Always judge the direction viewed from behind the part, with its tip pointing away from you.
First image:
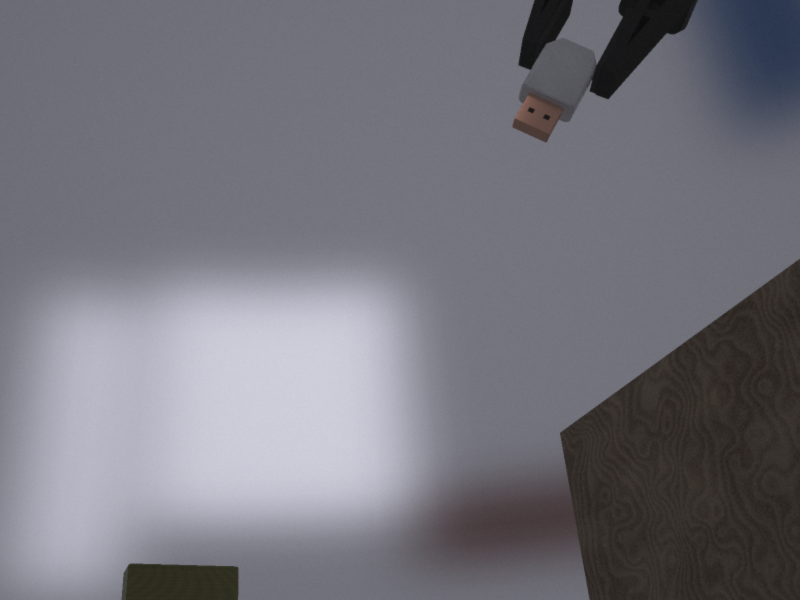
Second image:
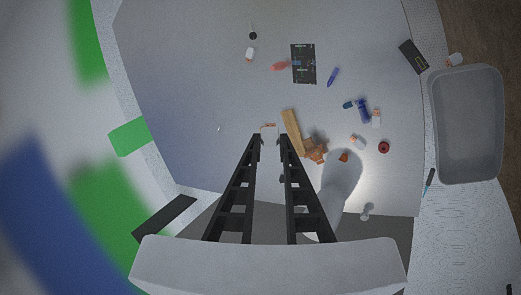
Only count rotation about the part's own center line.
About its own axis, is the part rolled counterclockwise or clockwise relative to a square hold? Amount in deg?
counterclockwise, 5°
